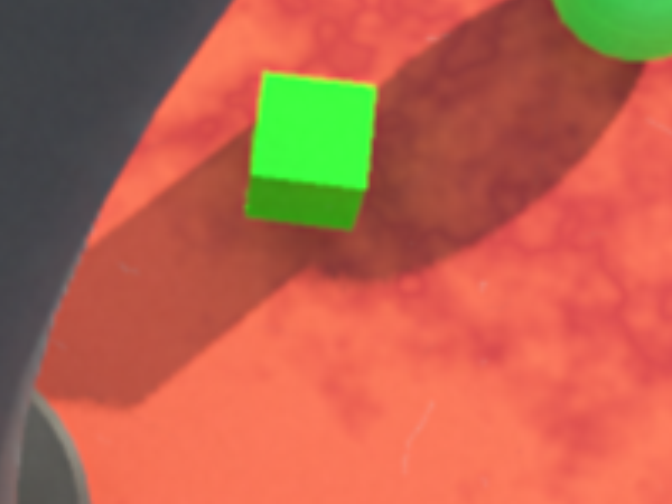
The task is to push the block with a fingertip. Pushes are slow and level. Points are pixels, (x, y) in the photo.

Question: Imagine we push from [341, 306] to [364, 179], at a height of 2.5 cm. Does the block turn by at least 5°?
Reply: Yes.
